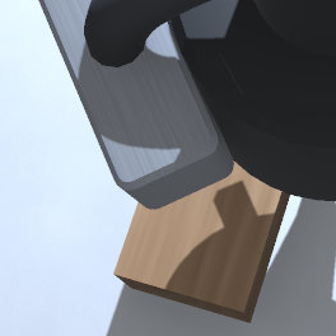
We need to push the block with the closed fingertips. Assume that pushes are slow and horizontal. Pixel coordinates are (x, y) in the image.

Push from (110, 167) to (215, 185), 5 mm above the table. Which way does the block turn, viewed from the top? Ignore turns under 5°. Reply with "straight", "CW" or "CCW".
CW

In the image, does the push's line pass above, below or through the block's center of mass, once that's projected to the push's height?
Above it

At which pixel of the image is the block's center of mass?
(208, 226)

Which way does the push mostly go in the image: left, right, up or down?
right
